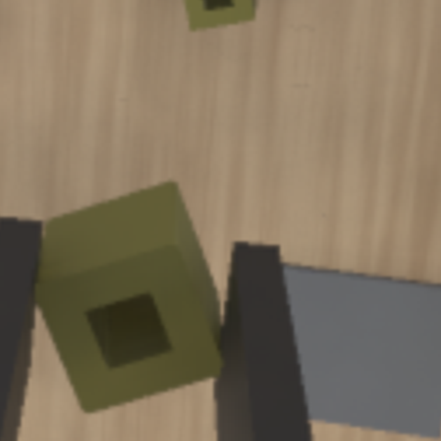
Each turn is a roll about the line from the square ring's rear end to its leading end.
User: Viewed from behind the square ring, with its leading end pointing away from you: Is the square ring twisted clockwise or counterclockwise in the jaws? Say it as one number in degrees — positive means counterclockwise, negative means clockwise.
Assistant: 25
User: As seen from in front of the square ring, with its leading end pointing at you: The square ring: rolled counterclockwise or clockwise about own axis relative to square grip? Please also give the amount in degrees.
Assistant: Clockwise, 25°
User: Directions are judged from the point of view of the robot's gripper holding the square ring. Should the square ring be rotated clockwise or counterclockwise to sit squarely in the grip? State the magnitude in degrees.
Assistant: Clockwise, 25°
